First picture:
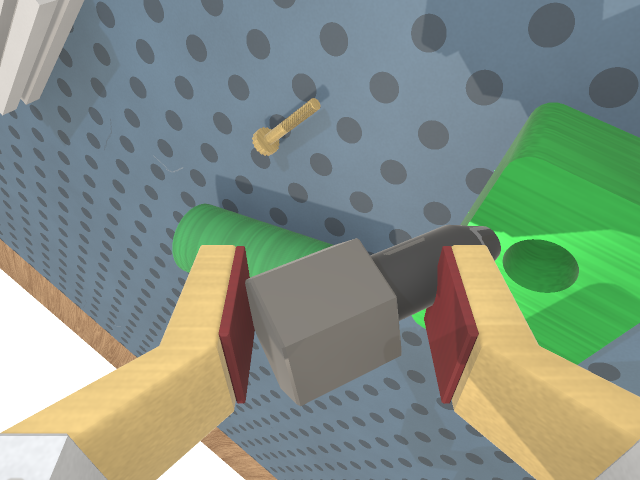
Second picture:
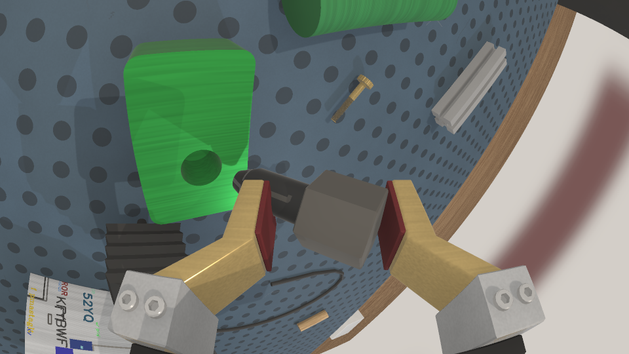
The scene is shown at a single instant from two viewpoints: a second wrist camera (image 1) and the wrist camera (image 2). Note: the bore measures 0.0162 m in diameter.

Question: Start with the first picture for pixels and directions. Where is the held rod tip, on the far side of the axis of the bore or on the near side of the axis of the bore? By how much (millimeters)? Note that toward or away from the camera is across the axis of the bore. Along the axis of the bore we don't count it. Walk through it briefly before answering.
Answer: The first picture: tip at (487, 242), bore at (539, 266)
The second picture: tip at (239, 180), bore at (201, 168)
Let g be the gap along the axis, d the offset away from the first picture's camera, and s the offset to the right in the first picture
s ≈ -11.9 mm
In the first picture it looks -2.3 mm out along the axis: 0.66 g + 0.74 d + 0.06 s = -2.3
In the second picture it looks 8.9 mm out along the axis: 0.58 g - 0.81 d + 0.04 s = 8.9
Solving: g = 5.9 mm, d = -7.4 mm
=> 7.4 mm to the near side
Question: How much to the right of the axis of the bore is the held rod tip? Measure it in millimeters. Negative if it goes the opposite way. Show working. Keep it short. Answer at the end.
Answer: Tip at (487, 242), bore at (539, 266)
Gap along the axis ≈ 5.8 mm
Pushed straight in, it lands at (494, 227)
Its miss has a component of 55.7 px left
Scale that way ≈ 4.67 px/mm
Offset = 55.7 / 4.67 = 11.9 mm
=> -11.9
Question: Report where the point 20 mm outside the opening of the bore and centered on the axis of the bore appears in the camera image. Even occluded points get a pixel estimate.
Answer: (520, 329)
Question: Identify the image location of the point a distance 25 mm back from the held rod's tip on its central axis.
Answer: (394, 283)
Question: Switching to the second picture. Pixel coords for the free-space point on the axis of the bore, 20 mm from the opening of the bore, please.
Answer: (213, 203)
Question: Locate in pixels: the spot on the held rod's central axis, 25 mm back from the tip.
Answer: (295, 201)
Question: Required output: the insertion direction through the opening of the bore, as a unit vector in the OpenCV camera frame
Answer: [-0.50, -0.57, 0.65]
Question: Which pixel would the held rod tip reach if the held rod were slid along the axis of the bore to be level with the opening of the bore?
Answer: (234, 171)
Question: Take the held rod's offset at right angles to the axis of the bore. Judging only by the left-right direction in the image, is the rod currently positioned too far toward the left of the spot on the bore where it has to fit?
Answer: No
